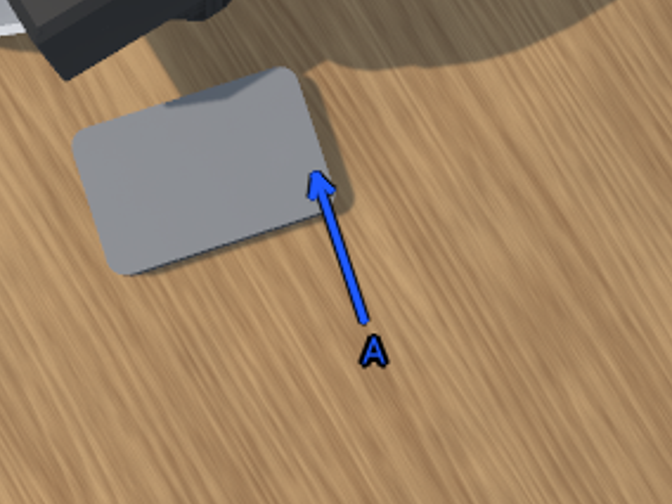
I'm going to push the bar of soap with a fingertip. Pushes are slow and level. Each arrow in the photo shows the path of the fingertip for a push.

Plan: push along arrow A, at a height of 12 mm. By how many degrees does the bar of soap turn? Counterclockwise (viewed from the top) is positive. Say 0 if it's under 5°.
16
